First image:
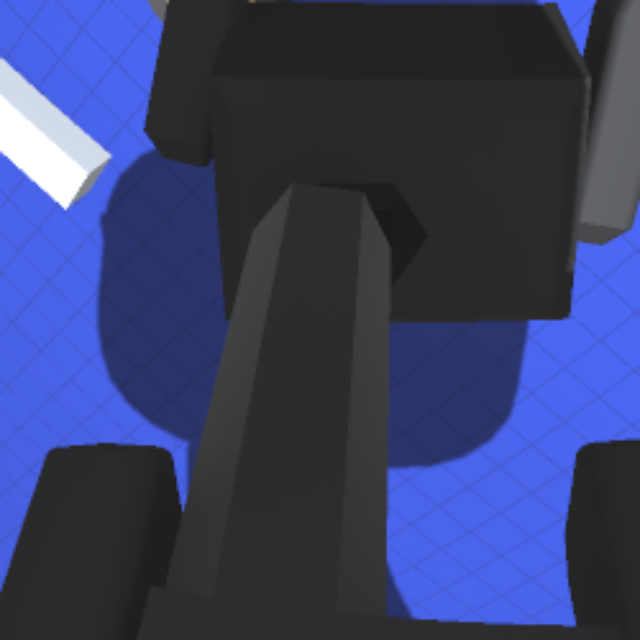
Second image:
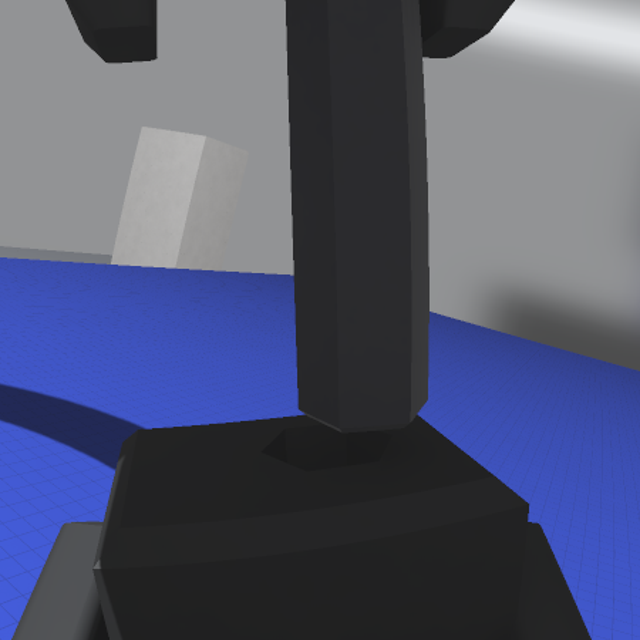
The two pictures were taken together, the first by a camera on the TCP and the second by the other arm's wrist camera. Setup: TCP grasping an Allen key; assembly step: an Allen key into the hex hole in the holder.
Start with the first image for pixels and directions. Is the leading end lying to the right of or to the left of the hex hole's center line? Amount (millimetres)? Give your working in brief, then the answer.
Leading end at (322, 235), hex hole at (357, 235)
Gap along the axis ≈ 2.7 mm
Pushed straight in, it lands at (324, 215)
Its miss has a component of 34.8 px to the left
Scale that way ≈ 14.63 px/mm
Offset = 34.8 / 14.63 = 2.4 mm
Answer: left, 2.4 mm

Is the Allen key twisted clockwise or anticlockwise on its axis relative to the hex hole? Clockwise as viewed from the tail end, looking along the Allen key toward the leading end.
clockwise

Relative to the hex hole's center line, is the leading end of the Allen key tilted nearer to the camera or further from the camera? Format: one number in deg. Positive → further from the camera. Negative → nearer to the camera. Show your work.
If it were straight, the Allen key would be seen about 32° from end-on
It's seen about 30° from end-on
Its tail end leans 32 - 30 = 2° nearer to the camera, so its leading end points further from the camera
Answer: +2

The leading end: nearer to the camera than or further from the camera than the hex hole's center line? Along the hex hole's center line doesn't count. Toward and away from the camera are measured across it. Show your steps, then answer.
The first image: leading end at (322, 235), hex hole at (357, 235)
The second image: leading end at (364, 412), hex hole at (328, 444)
Let g be the gap along the axis, d the offset away from the first image's camera, and s the offset to the right in the first image
s ≈ -2.4 mm
In the first image it looks 0.1 mm out along the axis: 0.52 g + 0.85 d + 0.03 s = 0.1
In the second image it looks 2.1 mm out along the axis: 0.93 g + 0.37 d - 0.06 s = 2.1
Solving: g = 2.7 mm, d = -1.4 mm
Answer: nearer

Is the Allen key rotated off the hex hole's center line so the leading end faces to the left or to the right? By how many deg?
right, 1 degree
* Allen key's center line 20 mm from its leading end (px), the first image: (297, 427)
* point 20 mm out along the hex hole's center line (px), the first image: (350, 427)
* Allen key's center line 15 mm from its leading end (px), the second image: (360, 192)
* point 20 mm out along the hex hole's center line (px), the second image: (314, 160)
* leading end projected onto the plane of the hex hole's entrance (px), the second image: (365, 447)

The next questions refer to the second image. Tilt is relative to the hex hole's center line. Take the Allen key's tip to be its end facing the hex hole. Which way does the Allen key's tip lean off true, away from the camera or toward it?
Away

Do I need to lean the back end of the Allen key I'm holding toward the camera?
No.
